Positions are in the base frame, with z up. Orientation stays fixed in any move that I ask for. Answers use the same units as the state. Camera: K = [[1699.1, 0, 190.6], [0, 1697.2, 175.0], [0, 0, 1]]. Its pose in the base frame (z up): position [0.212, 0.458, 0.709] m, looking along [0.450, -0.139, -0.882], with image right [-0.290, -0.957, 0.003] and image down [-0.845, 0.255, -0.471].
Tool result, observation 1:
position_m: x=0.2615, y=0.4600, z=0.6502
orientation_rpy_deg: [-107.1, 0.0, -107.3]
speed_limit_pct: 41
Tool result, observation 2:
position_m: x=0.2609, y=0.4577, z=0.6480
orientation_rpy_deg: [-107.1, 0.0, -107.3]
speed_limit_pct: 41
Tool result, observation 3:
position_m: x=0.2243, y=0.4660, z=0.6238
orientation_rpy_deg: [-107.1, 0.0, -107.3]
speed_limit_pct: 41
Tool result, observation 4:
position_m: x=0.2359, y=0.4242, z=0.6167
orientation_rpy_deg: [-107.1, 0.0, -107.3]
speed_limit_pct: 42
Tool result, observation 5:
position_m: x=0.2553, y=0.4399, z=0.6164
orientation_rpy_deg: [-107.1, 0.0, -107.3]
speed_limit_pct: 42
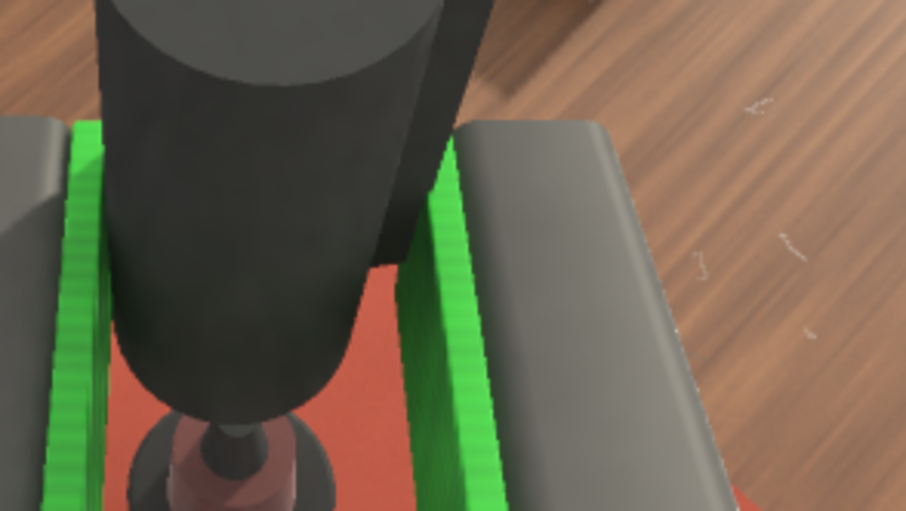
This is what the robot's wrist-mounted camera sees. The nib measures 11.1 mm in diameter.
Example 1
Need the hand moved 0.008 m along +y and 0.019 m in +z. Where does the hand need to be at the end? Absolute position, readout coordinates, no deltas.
x=0.2553, y=0.4479, z=0.6354
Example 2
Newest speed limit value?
42%
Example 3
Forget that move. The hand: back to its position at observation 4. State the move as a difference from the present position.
x=-0.0194, y=-0.0157, z=0.0003
